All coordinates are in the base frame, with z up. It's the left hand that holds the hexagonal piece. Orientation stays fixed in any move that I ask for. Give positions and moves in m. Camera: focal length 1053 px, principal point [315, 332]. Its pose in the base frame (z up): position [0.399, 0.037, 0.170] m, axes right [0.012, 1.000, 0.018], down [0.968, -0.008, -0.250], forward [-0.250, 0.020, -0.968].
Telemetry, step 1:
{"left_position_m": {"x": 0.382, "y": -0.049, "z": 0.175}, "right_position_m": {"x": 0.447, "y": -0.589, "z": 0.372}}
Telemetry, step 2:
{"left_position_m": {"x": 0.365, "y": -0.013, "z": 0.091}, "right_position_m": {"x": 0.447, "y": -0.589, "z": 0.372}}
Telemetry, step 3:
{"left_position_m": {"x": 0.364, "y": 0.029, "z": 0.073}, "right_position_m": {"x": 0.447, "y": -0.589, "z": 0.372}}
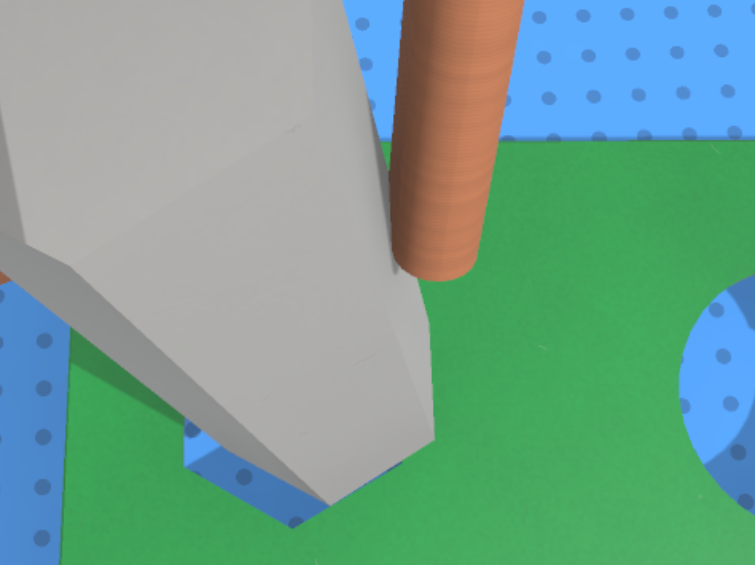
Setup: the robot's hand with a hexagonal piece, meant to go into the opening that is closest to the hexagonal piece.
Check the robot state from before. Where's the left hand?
{"x": 0.364, "y": 0.029, "z": 0.073}

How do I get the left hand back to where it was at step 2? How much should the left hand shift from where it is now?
{"x": 0.001, "y": -0.042, "z": 0.018}

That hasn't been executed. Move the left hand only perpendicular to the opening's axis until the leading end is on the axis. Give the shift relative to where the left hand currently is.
{"x": 0.001, "y": -0.005, "z": 0.000}
